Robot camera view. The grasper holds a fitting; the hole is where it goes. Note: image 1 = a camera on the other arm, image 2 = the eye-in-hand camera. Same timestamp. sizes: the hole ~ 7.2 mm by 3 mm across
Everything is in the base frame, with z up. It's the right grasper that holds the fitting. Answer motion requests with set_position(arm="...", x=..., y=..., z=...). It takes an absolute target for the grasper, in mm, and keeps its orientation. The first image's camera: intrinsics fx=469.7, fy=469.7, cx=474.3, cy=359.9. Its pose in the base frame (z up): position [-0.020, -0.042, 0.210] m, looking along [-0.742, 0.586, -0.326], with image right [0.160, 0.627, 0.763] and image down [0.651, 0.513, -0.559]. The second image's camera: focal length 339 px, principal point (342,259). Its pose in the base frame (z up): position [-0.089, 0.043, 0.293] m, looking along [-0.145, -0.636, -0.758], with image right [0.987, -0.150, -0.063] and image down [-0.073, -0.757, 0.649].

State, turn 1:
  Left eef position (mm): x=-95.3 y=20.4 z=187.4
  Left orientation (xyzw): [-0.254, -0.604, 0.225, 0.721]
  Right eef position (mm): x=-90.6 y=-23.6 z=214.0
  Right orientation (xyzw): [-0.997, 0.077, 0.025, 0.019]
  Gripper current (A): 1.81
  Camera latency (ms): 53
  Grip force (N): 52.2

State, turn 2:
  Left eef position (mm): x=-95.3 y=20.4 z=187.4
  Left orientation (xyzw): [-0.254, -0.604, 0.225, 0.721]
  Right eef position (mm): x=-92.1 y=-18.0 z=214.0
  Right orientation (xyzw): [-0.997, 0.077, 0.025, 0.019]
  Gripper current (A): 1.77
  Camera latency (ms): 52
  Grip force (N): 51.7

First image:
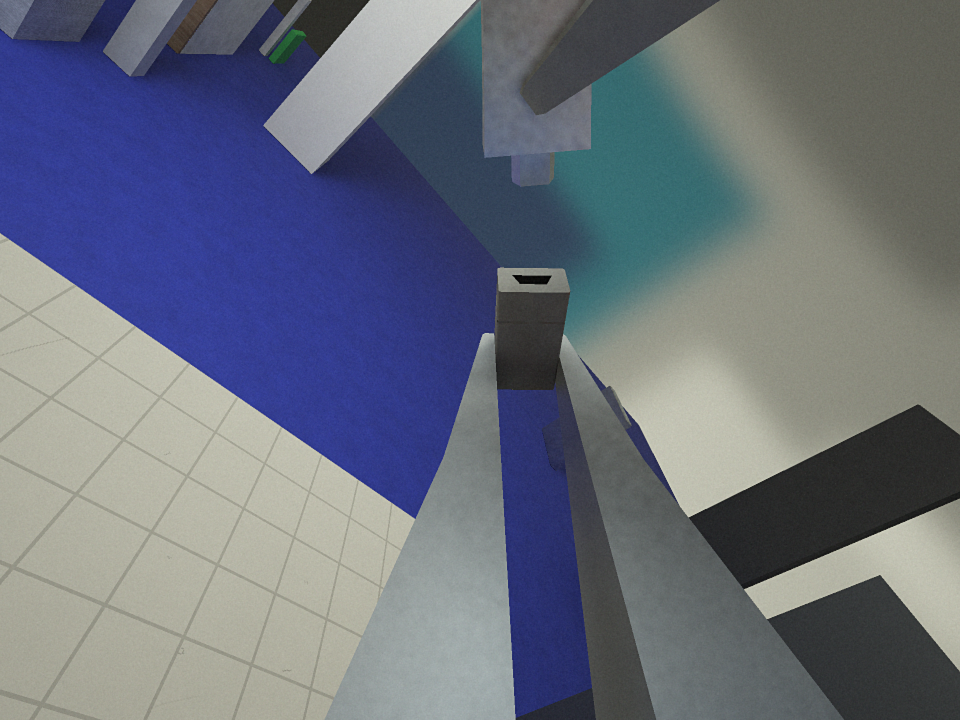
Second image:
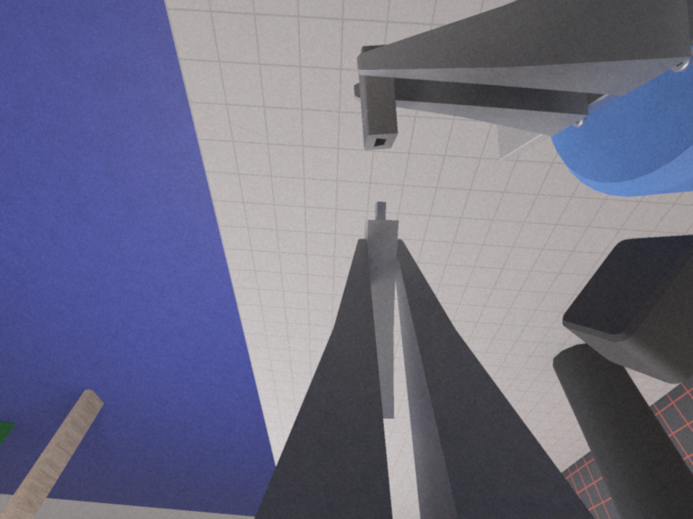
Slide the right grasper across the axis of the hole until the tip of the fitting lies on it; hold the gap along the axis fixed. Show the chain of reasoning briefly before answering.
Now at x=-92.1 y=-18.0 z=214.0
Move by x=1.1 y=0.7 z=0.8
x: -92.1 + 1.1 = -91.0
y: -18.0 + 0.7 = -17.3
z: 214.0 + 0.8 = 214.8
Answer: set_position(arm="right", x=-91.0, y=-17.3, z=214.8)

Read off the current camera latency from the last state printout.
52 ms
